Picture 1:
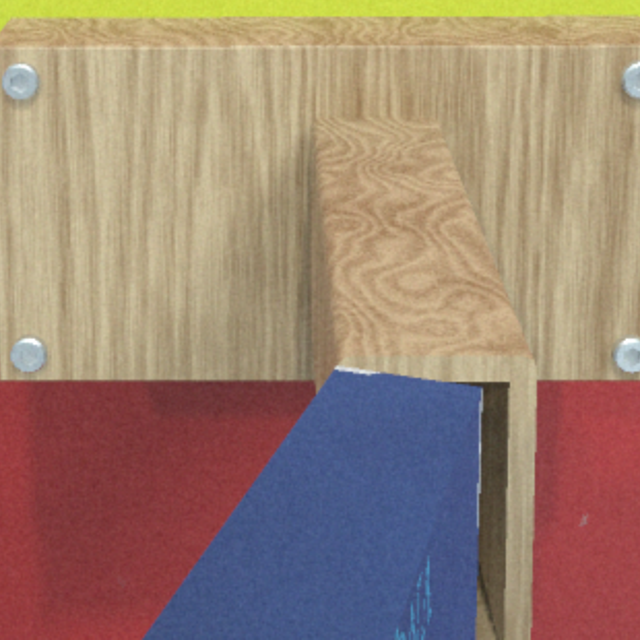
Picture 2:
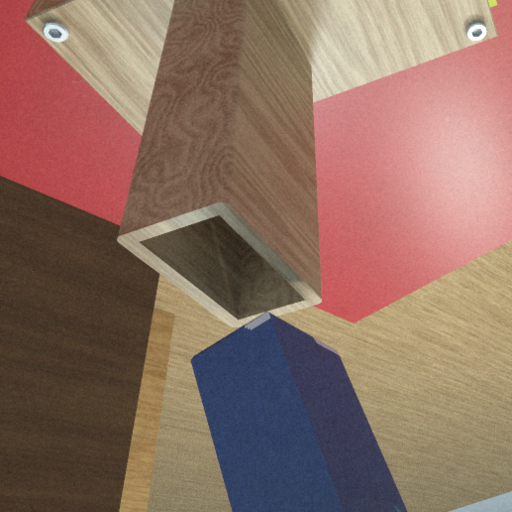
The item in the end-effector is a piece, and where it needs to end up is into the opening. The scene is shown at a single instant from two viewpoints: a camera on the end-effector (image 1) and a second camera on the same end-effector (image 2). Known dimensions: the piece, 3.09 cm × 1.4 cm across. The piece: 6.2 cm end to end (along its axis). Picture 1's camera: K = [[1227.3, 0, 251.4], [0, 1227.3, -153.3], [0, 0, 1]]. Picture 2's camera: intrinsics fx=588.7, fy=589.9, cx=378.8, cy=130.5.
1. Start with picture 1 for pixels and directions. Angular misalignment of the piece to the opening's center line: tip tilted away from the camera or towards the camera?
Away

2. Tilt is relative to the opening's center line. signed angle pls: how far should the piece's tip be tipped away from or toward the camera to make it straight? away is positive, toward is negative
-14.2°

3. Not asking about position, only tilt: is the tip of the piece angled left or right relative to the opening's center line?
Right

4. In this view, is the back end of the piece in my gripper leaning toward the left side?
Yes

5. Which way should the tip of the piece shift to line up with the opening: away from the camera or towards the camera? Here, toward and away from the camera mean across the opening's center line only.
Away

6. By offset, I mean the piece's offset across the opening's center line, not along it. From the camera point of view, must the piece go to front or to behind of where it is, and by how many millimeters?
To behind, 8.5 mm
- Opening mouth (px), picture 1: (434, 523)
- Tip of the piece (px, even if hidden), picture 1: (404, 540)
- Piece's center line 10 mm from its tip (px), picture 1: (383, 593)
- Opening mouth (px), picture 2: (229, 273)
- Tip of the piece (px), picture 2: (271, 351)
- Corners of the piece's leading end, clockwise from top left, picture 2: (194, 355), (265, 311), (332, 348), (276, 383)
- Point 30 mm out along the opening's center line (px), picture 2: (215, 451)
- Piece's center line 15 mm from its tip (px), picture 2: (302, 436)
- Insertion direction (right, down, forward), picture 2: [-0.11, -0.71, 0.70]
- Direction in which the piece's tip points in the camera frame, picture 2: [-0.44, -0.69, 0.57]
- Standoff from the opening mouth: 0.0131 m
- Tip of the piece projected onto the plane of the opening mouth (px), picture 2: (273, 285)
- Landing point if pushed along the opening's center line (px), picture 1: (390, 455)
